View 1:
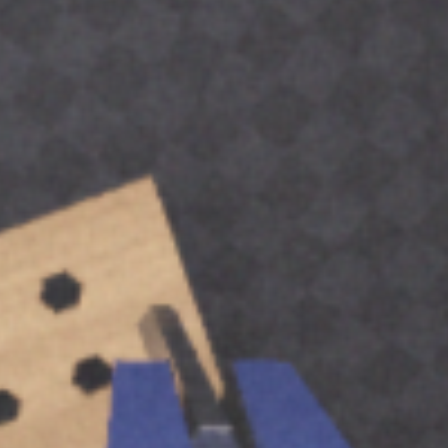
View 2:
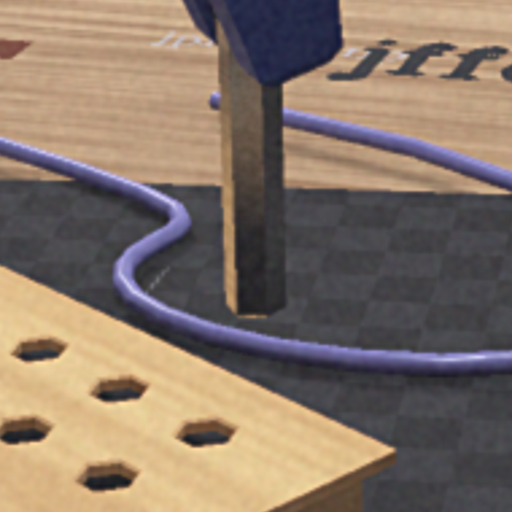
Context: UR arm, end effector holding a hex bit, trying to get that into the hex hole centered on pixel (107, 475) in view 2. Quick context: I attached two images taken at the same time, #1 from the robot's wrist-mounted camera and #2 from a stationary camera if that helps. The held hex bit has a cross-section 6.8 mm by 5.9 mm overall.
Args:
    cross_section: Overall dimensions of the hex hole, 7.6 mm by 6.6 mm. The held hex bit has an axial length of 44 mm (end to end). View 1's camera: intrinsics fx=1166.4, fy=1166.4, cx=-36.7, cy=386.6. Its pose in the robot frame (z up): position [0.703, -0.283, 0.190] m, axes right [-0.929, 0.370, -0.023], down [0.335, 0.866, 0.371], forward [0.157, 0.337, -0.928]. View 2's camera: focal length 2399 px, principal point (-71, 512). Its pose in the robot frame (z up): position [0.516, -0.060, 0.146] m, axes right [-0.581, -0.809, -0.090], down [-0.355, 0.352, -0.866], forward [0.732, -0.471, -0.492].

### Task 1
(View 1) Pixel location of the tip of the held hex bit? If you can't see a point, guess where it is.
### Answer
(160, 324)
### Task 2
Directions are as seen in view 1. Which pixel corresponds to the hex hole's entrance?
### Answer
(93, 376)
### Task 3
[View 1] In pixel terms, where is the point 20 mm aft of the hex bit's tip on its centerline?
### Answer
(181, 374)
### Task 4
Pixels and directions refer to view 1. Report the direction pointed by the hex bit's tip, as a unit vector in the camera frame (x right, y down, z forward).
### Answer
[0.02, -0.37, 0.93]
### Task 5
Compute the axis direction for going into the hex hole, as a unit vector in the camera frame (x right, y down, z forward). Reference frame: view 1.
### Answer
[0.02, -0.37, 0.93]
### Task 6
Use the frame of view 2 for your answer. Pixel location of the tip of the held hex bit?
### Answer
(256, 307)
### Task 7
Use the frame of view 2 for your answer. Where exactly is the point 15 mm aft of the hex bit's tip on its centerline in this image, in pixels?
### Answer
(253, 183)
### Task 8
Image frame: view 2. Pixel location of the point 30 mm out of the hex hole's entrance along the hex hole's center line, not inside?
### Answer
(92, 241)
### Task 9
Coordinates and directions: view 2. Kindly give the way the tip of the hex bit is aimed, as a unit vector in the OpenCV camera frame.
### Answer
[0.09, 0.87, 0.49]
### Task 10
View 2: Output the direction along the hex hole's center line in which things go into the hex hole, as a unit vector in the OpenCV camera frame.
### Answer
[0.09, 0.87, 0.49]
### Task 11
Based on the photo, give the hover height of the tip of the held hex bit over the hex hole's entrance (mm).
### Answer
21.6
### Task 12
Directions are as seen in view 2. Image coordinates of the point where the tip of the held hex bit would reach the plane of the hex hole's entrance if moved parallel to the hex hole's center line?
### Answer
(260, 475)
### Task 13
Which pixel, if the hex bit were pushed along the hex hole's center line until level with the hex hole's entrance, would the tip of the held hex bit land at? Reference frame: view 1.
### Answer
(142, 281)
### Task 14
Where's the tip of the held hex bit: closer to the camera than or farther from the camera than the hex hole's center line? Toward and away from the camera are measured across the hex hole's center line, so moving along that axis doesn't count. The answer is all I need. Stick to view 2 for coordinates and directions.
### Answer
closer
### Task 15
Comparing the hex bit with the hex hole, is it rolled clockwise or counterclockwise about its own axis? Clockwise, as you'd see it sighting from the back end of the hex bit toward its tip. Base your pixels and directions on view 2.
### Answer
clockwise
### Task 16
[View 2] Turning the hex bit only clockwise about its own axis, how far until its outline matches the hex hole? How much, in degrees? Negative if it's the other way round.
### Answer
-22.1
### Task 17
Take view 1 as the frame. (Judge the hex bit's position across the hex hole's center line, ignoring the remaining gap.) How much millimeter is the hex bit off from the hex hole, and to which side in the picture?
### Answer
12.1 mm to the right
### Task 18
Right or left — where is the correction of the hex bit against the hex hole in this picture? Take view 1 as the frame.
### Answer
Left
